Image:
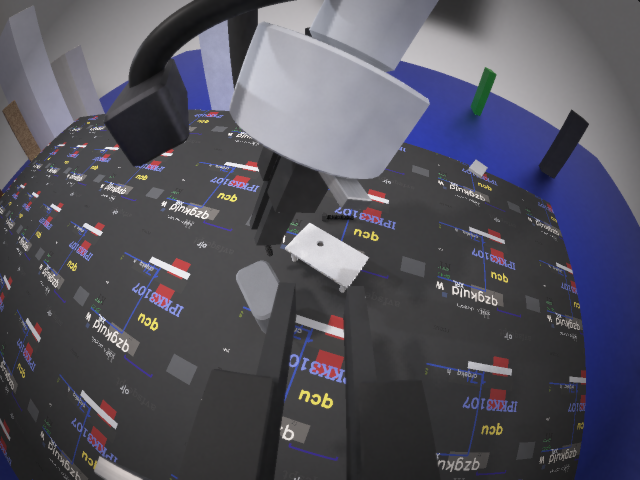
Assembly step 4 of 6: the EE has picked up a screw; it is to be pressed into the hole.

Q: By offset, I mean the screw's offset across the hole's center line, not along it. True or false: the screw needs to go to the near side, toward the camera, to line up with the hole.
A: False
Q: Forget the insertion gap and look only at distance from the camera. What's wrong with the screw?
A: Too close to the camera.
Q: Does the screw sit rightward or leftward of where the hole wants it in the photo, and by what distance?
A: Leftward, 41.2 mm
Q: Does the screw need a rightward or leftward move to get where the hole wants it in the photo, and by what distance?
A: Rightward, 41.2 mm
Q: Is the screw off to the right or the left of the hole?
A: It's off to the left.
